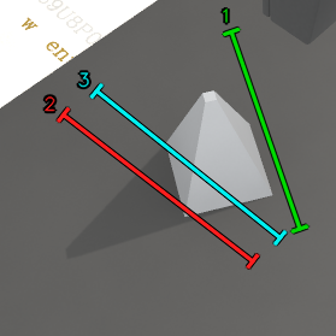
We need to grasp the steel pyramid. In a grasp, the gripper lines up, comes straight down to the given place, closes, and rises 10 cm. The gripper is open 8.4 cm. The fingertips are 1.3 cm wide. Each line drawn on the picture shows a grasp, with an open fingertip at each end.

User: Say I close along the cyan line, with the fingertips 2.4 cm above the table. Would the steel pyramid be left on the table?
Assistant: Yes.
